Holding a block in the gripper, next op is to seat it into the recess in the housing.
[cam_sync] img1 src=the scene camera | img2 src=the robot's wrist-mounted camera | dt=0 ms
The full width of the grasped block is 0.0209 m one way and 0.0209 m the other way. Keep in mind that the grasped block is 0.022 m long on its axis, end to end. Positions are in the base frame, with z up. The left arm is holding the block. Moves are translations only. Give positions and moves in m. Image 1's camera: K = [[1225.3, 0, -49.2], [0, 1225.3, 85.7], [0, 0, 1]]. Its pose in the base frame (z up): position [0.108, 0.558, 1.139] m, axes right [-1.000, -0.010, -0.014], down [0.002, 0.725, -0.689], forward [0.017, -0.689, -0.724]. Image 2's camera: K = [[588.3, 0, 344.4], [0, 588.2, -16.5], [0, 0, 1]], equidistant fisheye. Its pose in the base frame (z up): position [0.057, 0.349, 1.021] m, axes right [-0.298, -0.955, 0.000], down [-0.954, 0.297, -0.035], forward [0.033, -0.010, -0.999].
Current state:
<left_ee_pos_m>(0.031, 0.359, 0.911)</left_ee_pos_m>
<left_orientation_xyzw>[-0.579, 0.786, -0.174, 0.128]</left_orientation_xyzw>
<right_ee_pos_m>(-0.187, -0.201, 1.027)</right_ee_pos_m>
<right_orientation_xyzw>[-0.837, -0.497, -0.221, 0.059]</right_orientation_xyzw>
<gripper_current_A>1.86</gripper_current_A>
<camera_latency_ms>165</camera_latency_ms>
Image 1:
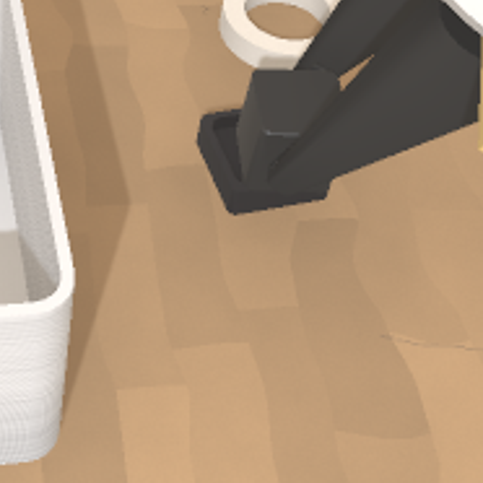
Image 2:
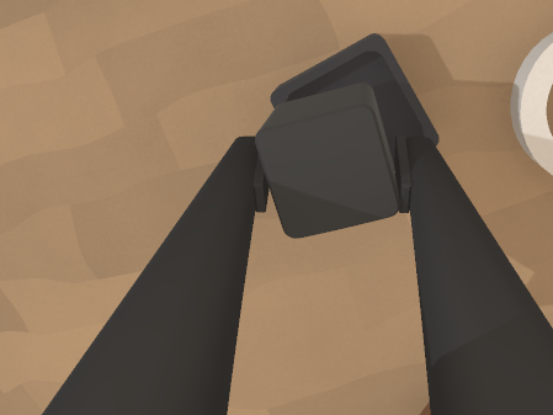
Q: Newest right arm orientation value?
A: [-0.837, -0.497, -0.221, 0.059]
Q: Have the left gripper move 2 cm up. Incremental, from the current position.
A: (0.000, 0.000, 0.020)
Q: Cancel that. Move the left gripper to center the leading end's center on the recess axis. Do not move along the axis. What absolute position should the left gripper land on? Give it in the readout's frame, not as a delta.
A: (0.034, 0.354, 0.911)
